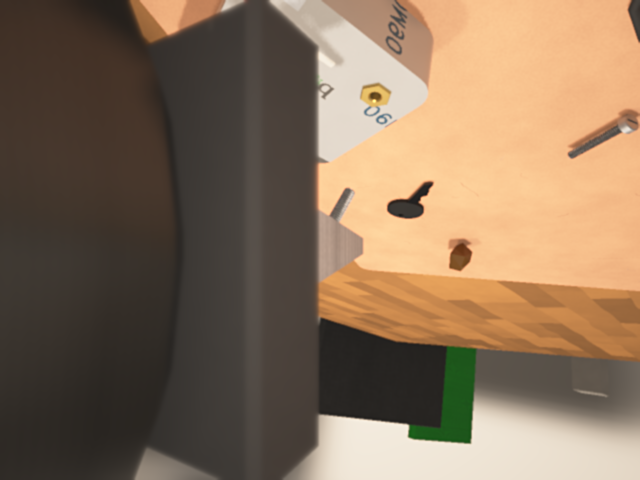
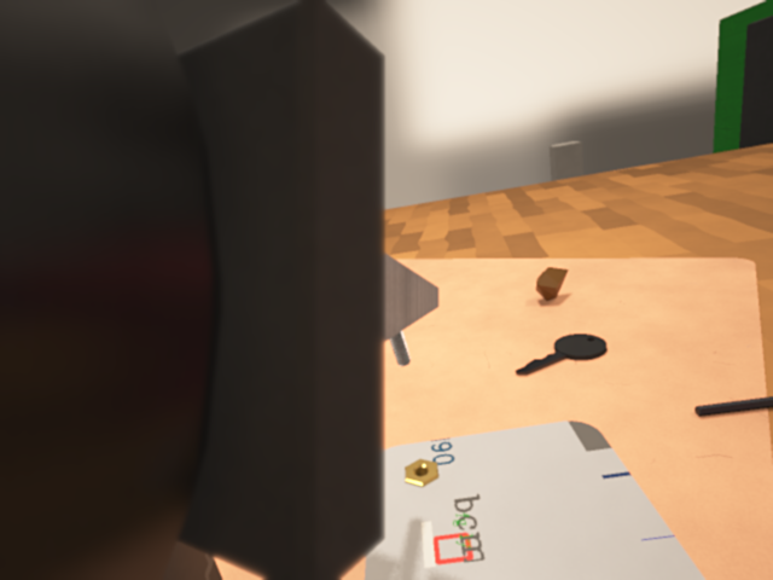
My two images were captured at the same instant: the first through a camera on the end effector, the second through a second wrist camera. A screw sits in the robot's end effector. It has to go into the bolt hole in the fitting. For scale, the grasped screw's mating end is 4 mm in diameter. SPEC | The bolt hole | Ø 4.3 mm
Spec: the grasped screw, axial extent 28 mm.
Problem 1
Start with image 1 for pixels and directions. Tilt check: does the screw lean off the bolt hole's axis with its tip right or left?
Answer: right
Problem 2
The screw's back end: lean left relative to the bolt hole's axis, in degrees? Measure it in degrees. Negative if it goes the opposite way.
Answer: +14
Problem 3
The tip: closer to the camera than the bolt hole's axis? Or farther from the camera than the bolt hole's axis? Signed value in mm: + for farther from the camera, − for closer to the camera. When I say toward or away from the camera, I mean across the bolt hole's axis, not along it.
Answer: -0.1
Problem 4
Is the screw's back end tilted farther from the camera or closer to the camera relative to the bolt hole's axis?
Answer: closer
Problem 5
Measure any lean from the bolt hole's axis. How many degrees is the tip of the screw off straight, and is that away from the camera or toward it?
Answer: 14°, away from the camera
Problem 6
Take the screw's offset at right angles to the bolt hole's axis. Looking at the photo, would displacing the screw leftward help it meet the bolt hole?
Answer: No
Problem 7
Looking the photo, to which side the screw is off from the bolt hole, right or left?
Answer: Left
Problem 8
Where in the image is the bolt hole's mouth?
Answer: [375, 97]
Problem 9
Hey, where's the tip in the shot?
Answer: [349, 191]
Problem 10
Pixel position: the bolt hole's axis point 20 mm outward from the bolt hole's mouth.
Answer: [366, 143]
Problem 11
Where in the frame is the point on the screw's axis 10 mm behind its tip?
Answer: [337, 213]
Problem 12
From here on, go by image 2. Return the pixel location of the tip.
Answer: [404, 361]
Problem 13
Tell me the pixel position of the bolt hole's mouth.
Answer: [421, 470]
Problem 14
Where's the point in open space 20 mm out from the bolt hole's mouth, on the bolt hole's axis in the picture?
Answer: [410, 416]
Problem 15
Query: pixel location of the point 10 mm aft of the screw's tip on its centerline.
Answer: [396, 336]
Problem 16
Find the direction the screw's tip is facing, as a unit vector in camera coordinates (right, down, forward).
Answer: [0.24, 0.75, 0.62]
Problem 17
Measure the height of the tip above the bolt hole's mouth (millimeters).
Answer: 39.3 mm
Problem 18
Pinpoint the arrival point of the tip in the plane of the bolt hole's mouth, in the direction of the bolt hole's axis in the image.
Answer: [426, 475]
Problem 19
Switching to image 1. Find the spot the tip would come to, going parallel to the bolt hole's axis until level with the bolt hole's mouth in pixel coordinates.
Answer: [367, 95]
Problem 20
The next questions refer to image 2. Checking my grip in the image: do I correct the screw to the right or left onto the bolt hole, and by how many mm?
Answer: Left, 1.3 mm
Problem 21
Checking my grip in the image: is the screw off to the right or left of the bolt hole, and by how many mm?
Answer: Right, 1.3 mm
